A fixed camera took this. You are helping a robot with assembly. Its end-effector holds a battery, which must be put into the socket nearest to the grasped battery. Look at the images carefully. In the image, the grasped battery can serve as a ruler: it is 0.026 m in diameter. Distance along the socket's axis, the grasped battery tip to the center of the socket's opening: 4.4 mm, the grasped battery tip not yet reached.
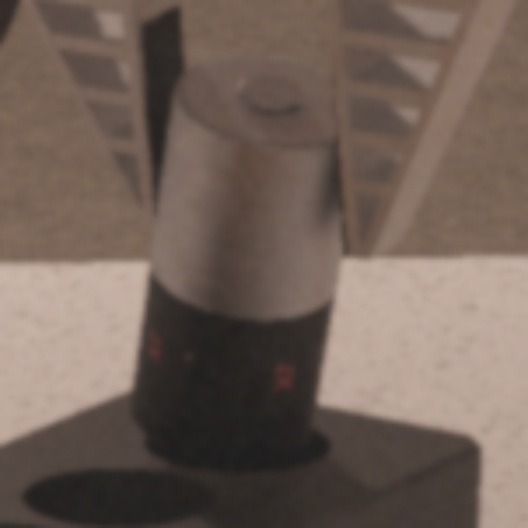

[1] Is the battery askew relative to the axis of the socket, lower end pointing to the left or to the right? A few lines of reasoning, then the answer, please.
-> Lower end at (221, 417)
50 mm back along its center line: (271, 99)
If it were straight, that would be at (228, 63)
The difference has a component of 43.6 px to the right
At about 7.44 px/mm, that's 43.6 / 7.44 = 5.9 mm
Its back end leans asin(5.9 / 50) = 7° that way, so its lower end points to the left
Final answer: left
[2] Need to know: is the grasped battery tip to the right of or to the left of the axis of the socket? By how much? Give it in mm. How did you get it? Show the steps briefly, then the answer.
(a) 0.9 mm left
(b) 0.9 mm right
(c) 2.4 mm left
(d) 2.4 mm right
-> Lower end at (221, 417), socket at (237, 444)
Gap along the axis ≈ 4.4 mm
Pushed straight in, it lands at (220, 447)
Its miss has a component of 17.1 px to the left
Scale that way ≈ 7.14 px/mm
Offset = 17.1 / 7.14 = 2.4 mm
Final answer: c
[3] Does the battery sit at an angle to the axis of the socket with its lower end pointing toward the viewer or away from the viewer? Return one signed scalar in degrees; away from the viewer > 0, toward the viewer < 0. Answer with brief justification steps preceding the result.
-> If it were straight, the battery would be seen about 73° from end-on
It's seen about 59° from end-on
Its back end leans 73 - 59 = 14° toward the viewer, so its lower end points away from the viewer
Final answer: 14
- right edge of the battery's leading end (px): (313, 427)
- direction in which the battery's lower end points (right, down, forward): [-0.09, 0.78, 0.61]
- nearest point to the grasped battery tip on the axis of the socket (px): (238, 413)
